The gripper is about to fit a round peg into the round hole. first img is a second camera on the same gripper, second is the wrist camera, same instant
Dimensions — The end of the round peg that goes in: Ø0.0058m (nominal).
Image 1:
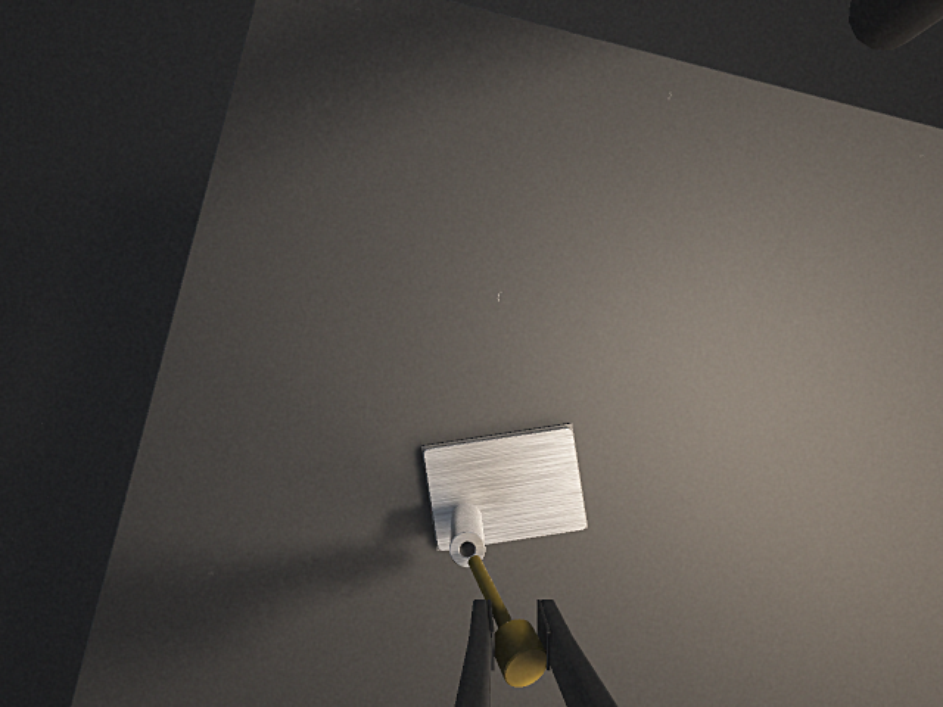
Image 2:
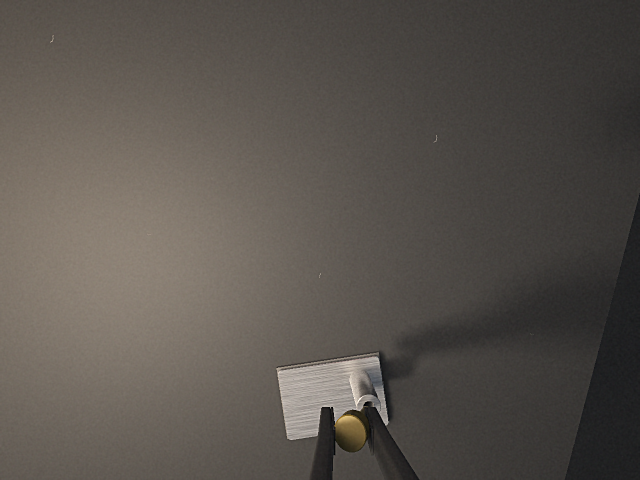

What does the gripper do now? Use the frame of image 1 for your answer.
Tilt the round peg's back end 17.0° left and 17.7° to the near side, pivoting on its tip. Shift the round peg 2.8 mm left and 1.7 mm to the near side. Then guide it straight in.
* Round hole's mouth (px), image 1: x=467, y=549
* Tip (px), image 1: x=474, y=561
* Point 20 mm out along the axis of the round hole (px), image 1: x=468, y=570
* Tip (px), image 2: x=366, y=410
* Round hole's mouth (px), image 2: x=368, y=407
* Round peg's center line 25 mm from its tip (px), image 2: x=359, y=420
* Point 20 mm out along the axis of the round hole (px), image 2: x=374, y=424
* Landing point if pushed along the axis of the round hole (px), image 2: x=364, y=404
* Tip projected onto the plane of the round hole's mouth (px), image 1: x=473, y=553
